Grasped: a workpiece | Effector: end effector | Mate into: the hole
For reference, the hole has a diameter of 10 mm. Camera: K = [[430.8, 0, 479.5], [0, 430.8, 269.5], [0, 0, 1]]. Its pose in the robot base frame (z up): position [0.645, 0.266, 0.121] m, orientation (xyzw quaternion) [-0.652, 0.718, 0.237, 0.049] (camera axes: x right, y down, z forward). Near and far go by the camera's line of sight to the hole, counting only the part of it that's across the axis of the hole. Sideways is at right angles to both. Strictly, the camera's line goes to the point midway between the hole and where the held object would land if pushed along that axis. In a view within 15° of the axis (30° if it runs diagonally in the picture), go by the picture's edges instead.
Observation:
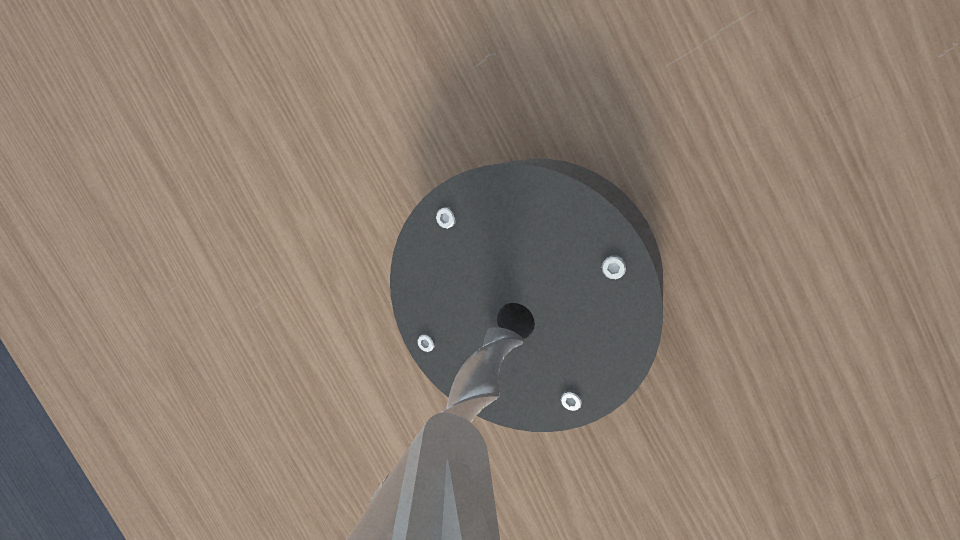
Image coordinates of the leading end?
(504, 336)
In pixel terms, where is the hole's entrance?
(515, 321)
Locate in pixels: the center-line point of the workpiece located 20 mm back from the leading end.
(482, 376)
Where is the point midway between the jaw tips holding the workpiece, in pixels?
(428, 452)
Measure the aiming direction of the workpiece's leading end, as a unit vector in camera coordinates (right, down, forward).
[0.29, -0.28, 0.91]
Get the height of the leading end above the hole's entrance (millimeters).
2
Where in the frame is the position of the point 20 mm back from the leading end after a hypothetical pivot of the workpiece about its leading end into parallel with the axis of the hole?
(474, 375)
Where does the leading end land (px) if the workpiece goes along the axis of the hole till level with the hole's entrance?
(507, 333)
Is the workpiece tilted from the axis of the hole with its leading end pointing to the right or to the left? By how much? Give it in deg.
5° left
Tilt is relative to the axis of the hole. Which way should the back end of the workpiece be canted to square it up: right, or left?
It should be canted left.
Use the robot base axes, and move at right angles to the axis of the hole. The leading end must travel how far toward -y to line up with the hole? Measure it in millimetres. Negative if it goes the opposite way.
3
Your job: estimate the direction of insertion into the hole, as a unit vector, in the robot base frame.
[0.00, 0.00, -1.00]
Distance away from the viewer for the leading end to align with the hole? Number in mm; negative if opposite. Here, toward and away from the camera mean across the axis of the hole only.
-4
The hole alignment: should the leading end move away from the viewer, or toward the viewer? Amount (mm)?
4 mm toward
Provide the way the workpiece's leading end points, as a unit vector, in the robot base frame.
[0.01, 0.10, -1.00]
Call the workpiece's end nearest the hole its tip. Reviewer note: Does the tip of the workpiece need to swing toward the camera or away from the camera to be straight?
The tip needs to swing 3° toward the camera.
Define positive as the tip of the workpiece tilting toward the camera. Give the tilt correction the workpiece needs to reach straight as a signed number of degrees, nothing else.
3
